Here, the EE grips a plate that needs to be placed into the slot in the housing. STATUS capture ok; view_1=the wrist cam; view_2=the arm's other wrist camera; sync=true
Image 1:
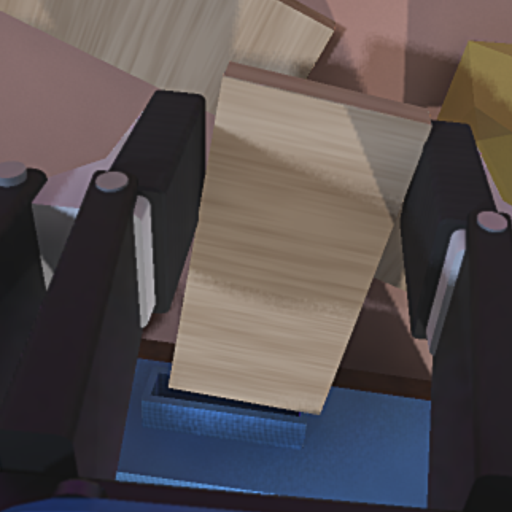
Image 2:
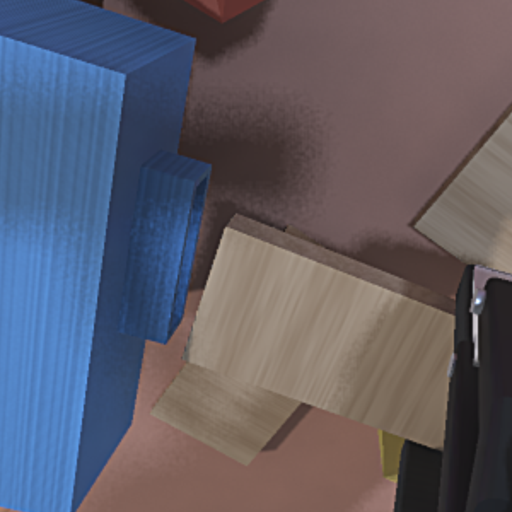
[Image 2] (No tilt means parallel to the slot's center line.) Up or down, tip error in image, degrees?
Up 5.1°
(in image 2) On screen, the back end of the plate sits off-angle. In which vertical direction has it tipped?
Down
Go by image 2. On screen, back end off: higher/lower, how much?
Lower, 5.1°
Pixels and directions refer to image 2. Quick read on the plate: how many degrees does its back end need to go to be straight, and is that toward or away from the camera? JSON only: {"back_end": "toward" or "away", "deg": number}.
{"back_end": "toward", "deg": 3.2}
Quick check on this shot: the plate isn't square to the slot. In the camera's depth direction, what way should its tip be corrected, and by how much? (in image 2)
Away from the camera, 3.2°
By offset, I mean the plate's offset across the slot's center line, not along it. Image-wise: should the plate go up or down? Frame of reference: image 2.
Up
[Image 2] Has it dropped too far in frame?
Yes
